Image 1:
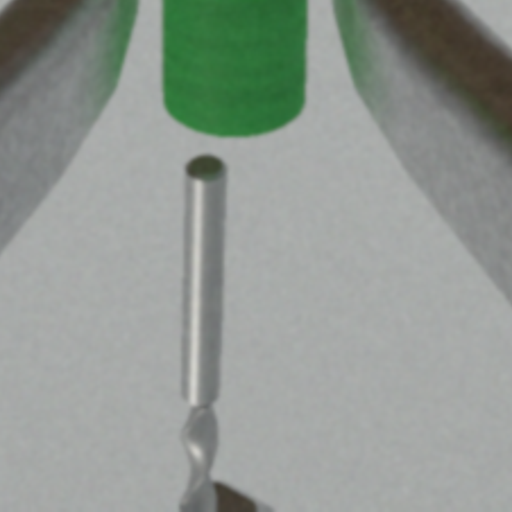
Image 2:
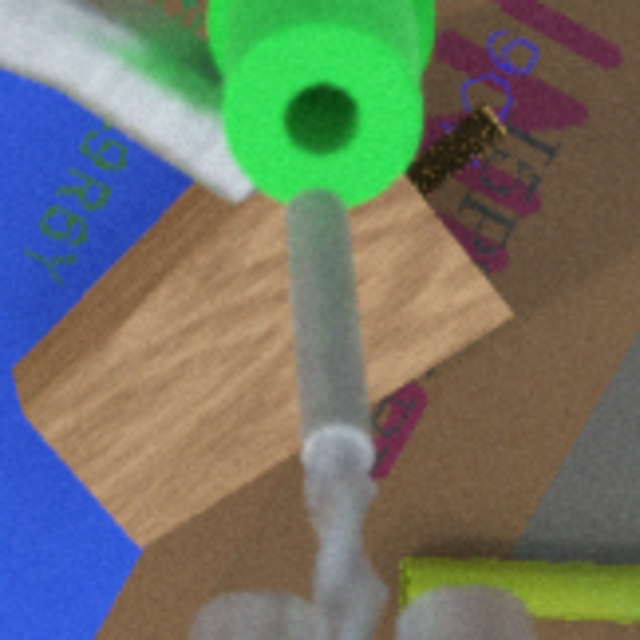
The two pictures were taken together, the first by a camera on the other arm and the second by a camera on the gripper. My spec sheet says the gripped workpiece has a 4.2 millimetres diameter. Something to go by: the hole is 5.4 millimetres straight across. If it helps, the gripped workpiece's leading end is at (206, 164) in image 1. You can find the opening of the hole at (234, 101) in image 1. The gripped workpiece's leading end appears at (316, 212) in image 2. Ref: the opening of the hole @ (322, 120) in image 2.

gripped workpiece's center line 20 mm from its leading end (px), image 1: (202, 318)
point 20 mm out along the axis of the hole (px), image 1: (233, 270)
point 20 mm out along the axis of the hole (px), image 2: (324, 245)
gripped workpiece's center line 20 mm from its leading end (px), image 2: (330, 366)
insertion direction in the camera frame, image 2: [-0.01, -0.53, 0.85]
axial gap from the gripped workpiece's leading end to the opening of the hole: 8 mm
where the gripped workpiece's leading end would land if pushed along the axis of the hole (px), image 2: (315, 162)
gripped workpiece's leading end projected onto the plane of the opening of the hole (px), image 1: (206, 92)

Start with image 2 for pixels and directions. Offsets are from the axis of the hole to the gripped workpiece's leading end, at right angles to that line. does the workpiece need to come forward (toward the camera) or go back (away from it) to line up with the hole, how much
forward, 3 mm

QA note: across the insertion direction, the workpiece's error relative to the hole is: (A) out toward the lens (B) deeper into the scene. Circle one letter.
B

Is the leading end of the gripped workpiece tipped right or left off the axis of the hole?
left

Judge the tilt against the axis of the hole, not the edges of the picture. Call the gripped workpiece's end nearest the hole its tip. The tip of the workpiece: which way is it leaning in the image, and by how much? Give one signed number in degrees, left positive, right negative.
2°

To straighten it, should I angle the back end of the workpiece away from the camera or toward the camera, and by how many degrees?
Toward the camera, 3 degrees

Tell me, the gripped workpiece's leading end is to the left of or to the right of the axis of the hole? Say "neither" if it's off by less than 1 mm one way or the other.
neither

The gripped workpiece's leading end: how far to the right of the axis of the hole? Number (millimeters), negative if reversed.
-1
